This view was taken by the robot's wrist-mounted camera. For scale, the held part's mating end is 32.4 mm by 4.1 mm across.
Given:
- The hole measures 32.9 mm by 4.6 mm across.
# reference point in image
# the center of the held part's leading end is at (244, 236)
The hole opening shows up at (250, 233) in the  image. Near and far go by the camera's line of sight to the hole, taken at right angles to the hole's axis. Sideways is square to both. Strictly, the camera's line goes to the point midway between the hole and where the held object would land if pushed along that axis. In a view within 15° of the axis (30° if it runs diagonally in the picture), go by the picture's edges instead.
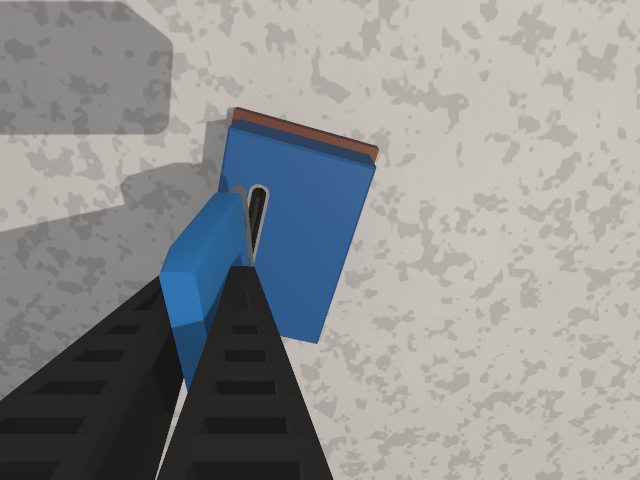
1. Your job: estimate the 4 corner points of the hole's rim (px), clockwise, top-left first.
(253, 186), (267, 190), (248, 274), (235, 271)

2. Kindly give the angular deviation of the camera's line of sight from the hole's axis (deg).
25°

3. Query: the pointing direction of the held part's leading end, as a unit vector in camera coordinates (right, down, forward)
[0.07, -0.48, 0.87]

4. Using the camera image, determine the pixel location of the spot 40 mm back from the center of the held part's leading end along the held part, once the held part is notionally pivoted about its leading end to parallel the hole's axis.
(209, 315)

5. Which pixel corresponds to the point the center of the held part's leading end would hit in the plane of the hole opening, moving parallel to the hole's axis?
(253, 217)

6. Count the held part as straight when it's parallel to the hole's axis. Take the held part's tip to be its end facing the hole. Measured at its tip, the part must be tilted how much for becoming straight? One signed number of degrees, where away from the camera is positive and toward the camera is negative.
+6°

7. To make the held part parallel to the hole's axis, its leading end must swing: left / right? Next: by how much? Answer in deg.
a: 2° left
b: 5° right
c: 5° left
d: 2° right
a

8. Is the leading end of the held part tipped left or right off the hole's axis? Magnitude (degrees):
Right, 2°

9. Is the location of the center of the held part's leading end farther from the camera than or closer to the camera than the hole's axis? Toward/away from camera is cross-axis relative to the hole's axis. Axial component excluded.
Closer

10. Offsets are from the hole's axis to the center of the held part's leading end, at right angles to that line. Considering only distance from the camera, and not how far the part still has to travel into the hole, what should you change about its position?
Move it farther from the camera

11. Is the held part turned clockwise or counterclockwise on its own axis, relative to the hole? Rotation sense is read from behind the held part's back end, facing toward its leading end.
Counterclockwise

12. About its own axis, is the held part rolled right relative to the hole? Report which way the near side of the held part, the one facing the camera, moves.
No

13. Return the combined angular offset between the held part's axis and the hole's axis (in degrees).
6°
